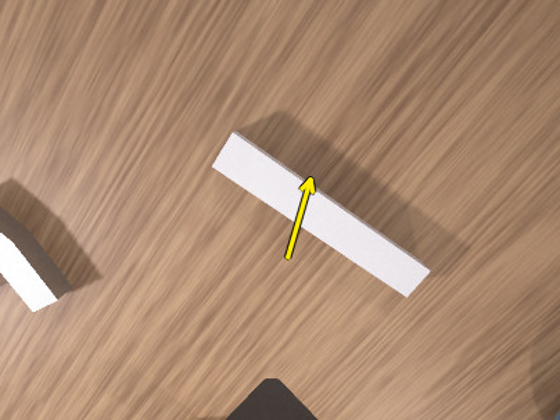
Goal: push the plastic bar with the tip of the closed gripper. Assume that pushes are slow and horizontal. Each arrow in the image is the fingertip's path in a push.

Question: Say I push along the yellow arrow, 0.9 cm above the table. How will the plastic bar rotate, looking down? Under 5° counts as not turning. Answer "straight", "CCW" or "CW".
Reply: CW

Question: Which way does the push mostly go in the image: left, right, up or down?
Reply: up
